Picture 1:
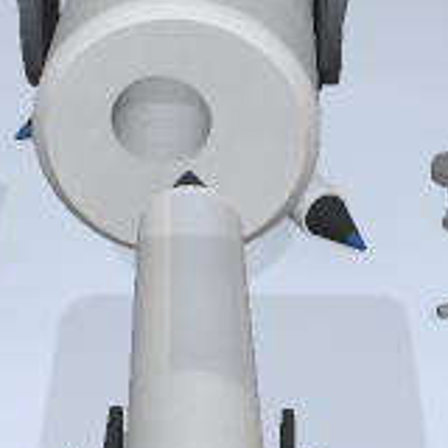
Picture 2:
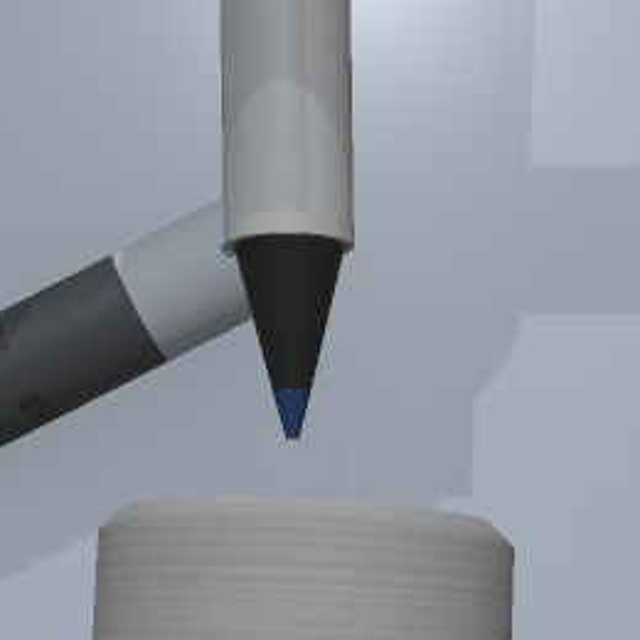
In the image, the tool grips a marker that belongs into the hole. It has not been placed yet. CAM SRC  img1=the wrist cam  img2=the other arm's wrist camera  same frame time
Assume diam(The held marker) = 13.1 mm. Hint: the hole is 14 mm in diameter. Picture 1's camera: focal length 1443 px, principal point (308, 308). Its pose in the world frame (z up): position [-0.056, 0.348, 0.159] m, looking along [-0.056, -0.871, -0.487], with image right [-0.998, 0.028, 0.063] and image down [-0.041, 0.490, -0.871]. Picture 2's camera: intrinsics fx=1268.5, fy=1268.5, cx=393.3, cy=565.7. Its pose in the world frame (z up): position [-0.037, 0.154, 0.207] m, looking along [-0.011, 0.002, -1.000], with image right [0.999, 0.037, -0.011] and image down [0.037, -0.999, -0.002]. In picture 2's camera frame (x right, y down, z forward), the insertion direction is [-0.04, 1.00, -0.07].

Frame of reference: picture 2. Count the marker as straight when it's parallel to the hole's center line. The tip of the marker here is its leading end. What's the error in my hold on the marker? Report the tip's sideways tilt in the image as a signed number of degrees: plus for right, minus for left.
3°
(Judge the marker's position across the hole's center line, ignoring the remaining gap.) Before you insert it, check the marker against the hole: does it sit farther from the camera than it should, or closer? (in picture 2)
Farther
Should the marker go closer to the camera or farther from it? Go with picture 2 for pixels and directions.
Closer
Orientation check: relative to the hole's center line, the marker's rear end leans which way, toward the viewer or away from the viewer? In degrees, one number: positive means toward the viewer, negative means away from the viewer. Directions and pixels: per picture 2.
5
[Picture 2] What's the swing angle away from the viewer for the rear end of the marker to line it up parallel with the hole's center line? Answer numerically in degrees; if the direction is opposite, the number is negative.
5
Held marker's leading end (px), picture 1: (188, 175)
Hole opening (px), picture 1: (161, 121)
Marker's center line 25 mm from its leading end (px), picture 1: (190, 253)
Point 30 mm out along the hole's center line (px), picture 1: (146, 228)
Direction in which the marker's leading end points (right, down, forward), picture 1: [-0.08, -0.46, 0.88]
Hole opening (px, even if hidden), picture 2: (329, 517)
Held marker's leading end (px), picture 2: (292, 438)
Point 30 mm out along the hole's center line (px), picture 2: (341, 217)
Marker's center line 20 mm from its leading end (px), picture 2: (289, 240)
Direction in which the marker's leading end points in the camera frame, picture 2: [0.01, 1.00, 0.03]
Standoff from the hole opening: 8 mm
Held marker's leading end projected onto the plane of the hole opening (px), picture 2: (289, 519)
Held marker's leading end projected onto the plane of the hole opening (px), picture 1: (191, 147)
